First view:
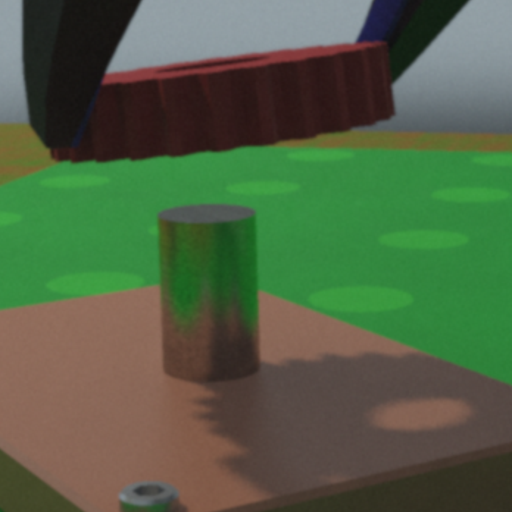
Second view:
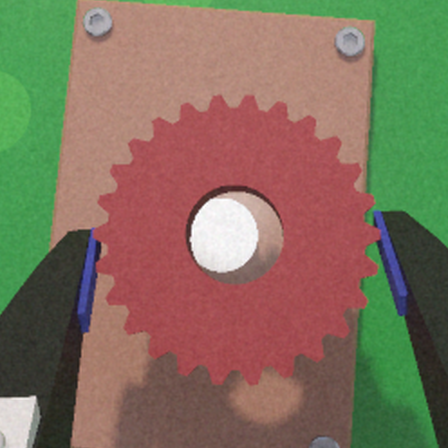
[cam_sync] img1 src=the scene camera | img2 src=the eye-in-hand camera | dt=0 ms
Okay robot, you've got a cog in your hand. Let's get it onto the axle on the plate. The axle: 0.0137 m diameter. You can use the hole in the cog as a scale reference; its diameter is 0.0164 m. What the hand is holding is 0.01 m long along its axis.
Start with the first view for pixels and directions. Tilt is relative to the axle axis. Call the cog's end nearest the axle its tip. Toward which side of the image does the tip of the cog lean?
Right
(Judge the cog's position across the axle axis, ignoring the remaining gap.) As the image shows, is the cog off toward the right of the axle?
Yes
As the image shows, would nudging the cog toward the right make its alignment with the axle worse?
Yes
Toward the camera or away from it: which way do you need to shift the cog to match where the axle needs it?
Toward
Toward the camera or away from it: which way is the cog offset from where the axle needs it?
Away
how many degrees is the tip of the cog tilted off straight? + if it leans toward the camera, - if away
+3.4°
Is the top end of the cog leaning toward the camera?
No
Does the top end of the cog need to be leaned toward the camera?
Yes
